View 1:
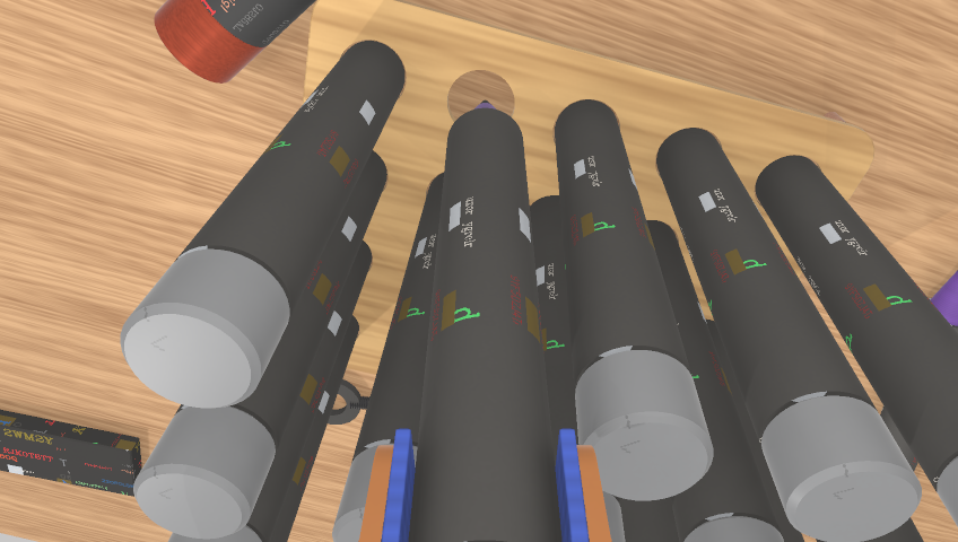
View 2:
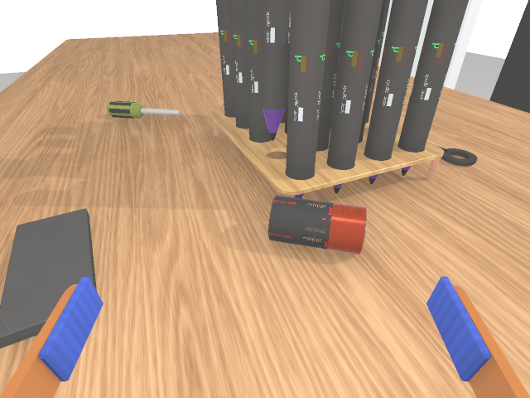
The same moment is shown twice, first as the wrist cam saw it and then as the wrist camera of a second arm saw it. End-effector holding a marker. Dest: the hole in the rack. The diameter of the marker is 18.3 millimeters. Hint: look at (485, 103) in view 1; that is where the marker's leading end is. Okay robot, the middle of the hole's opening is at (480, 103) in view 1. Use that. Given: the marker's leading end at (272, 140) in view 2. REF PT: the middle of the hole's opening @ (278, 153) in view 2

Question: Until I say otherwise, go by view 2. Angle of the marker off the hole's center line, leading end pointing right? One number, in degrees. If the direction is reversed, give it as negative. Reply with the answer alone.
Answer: -1
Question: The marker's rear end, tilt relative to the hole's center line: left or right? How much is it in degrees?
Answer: Right, 1°
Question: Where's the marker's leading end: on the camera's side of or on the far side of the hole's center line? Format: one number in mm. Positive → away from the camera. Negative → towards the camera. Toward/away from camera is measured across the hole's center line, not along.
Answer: -1.1
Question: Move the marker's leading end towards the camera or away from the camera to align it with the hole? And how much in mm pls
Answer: Away, 1.1 mm
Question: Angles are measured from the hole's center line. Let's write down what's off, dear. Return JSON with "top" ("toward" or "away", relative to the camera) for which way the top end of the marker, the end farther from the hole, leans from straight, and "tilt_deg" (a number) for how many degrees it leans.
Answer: {"top": "away", "tilt_deg": 5}
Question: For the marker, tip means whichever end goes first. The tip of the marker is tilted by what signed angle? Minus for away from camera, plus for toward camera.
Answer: +5°
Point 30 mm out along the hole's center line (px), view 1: (473, 146)
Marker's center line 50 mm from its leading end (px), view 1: (485, 204)
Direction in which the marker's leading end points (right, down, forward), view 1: [0.00, -0.62, 0.78]
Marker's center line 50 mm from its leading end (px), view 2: (275, 62)
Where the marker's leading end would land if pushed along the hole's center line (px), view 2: (272, 153)
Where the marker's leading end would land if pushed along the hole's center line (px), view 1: (487, 90)
